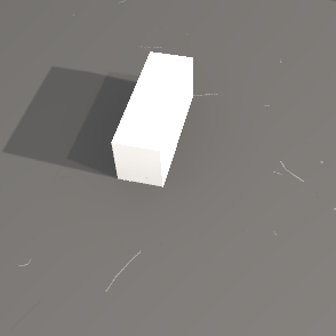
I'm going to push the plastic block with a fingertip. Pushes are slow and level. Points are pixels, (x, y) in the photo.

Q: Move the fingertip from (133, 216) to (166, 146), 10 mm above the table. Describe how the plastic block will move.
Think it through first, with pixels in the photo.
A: In the photo, it goes mostly up.
The center of mass is at (156, 116).
The push's line passes right of the center of mass.
Pushing up, right of the center of mass, turns it counterclockwise.
Answer: It slides, and turns counterclockwise by about 10° (seen from above).
